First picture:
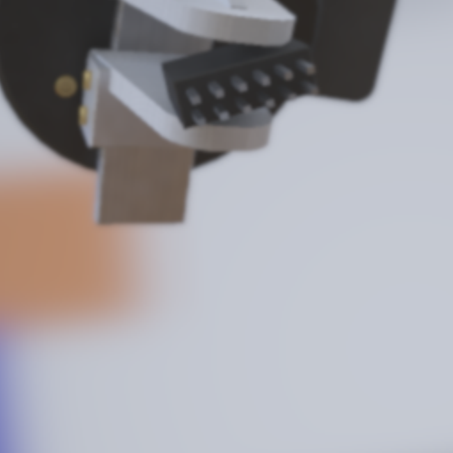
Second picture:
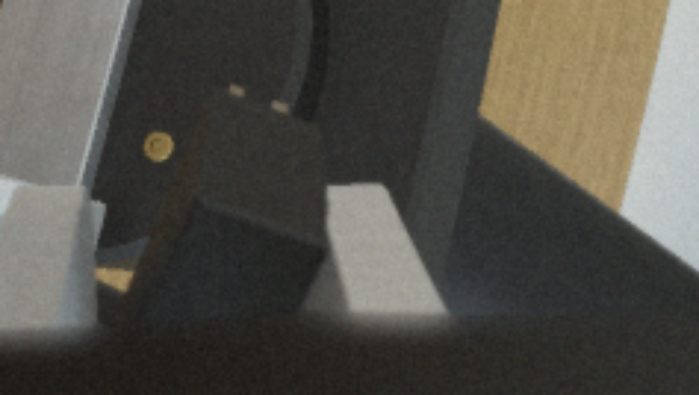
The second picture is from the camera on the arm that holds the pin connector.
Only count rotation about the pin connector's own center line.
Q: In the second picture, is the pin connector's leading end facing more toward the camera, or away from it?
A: away
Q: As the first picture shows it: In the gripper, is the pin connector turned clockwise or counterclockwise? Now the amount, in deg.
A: 21° counterclockwise
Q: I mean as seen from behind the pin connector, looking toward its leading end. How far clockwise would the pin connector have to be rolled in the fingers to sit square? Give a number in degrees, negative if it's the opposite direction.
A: -21
